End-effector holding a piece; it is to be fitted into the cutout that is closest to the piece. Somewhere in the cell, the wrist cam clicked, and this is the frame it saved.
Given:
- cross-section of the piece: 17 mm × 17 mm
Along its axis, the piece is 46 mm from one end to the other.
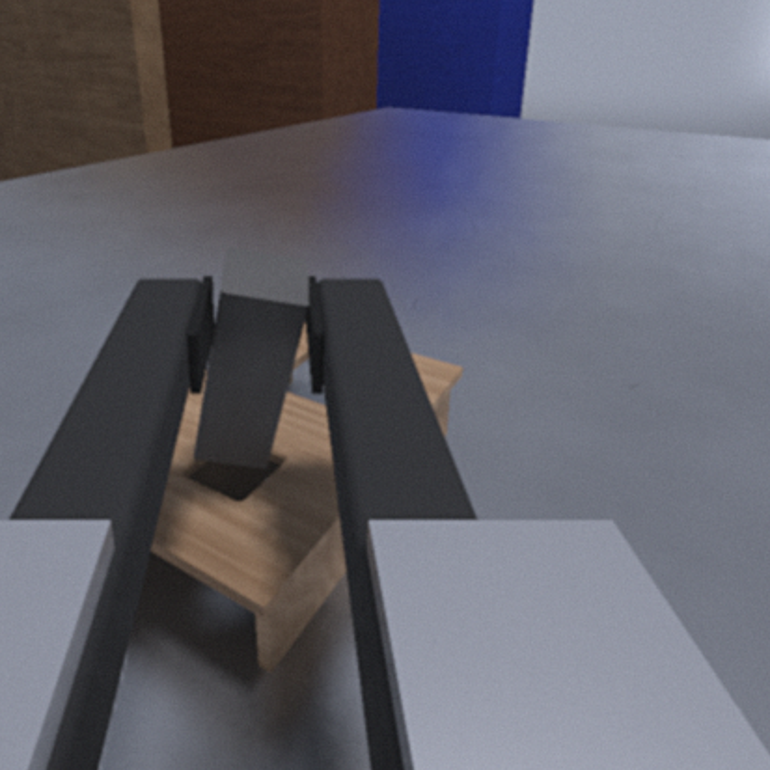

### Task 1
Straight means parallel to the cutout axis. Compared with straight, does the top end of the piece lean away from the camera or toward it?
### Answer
toward
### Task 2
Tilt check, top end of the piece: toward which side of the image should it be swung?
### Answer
Left
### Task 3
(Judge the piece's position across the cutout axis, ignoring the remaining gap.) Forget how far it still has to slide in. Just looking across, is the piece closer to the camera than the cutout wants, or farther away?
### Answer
farther away
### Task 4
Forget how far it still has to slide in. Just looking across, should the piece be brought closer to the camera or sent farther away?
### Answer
closer
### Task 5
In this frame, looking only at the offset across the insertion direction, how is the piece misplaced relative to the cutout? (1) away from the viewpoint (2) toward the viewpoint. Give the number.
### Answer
1
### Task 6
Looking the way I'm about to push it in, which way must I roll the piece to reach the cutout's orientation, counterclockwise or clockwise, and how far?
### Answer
Clockwise, 35°.
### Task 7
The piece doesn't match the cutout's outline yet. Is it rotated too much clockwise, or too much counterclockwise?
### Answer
It's rotated too much counterclockwise.
